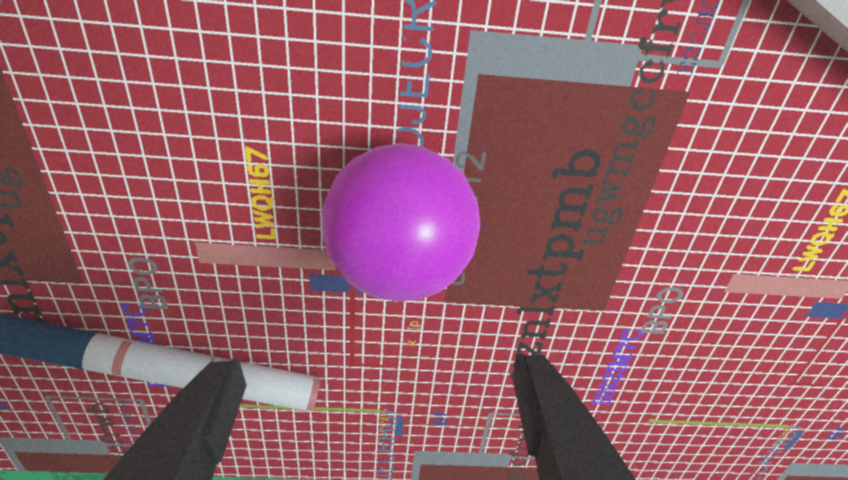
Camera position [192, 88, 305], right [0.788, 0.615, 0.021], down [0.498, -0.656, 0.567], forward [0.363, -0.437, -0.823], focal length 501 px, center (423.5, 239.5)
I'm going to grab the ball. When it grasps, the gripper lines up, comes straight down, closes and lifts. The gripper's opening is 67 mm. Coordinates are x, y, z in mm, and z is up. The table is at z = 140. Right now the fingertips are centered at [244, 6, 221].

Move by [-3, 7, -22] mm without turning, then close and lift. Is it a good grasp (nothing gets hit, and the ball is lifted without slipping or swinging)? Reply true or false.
false
